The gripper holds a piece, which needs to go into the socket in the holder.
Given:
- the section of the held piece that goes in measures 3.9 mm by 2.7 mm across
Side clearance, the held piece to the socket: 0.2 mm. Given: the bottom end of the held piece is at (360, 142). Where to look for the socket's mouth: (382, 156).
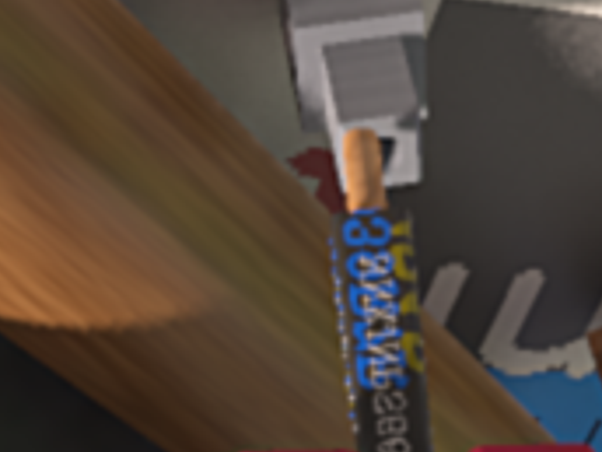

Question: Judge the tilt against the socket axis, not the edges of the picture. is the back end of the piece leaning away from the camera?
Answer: yes
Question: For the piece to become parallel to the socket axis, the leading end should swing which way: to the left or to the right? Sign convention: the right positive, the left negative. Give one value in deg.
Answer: -6
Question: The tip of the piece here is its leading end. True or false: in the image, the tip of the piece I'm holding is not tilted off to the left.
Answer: True
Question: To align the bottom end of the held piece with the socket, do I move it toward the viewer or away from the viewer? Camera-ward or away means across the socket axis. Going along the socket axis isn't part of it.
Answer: Away
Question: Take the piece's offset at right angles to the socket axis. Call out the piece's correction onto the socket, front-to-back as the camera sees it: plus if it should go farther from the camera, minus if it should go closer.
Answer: +4.9 mm
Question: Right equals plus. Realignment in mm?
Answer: 1.3 mm
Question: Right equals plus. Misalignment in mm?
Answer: -1.3 mm
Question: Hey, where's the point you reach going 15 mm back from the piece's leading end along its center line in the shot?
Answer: (379, 315)
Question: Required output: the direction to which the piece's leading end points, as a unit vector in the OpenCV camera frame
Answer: [-0.13, -0.82, 0.56]
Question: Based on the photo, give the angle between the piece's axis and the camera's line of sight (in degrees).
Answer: 54 degrees
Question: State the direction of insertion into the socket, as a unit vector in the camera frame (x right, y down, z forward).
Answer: [-0.22, -0.71, 0.67]
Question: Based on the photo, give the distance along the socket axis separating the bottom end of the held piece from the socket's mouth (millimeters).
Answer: 2.9 mm
